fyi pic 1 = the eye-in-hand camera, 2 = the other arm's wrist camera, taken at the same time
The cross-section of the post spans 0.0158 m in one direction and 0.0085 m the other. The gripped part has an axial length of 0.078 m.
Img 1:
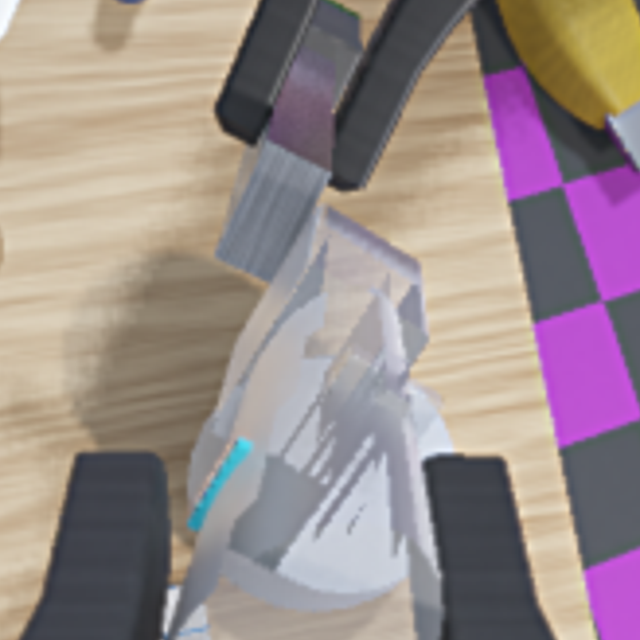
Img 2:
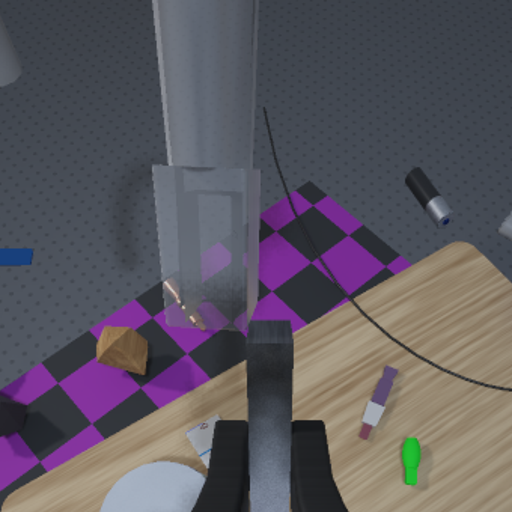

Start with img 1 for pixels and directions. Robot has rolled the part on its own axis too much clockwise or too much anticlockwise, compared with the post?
clockwise

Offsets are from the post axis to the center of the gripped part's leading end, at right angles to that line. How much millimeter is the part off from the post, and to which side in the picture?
7.8 mm to the right

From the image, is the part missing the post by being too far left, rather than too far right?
No

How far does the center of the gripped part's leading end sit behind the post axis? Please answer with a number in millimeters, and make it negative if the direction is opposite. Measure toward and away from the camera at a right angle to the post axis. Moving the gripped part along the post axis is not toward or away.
+10.2

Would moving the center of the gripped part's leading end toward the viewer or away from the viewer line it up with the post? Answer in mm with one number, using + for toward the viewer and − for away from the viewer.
+10.2

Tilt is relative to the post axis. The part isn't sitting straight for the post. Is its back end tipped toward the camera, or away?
Toward

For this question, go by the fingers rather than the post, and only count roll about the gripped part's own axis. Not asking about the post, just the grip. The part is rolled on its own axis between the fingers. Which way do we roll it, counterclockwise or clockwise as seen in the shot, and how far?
Counterclockwise, 29.6°

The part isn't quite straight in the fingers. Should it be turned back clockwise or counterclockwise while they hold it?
It should be turned back counterclockwise, 29.6 degrees.

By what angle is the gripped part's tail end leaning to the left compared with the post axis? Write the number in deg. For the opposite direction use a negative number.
+1.7
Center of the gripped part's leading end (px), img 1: (326,307)
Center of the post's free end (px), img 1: (271,216)
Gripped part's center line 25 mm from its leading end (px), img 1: (317,386)
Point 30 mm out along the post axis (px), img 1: (255,308)
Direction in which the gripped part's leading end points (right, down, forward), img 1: [0.05, -0.52, 0.85]
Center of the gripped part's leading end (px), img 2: (216,312)
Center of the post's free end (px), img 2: (269,330)
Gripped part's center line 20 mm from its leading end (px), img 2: (212,198)
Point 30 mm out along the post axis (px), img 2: (269,138)
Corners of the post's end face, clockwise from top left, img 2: (249,320), (290,320), (294,343), (245,343)
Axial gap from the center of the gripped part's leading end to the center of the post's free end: 1.7 mm
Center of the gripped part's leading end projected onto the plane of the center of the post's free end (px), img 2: (216,321)
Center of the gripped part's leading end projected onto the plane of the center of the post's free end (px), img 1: (326,302)

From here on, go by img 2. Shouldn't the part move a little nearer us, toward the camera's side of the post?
Yes

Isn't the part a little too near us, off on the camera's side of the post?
No
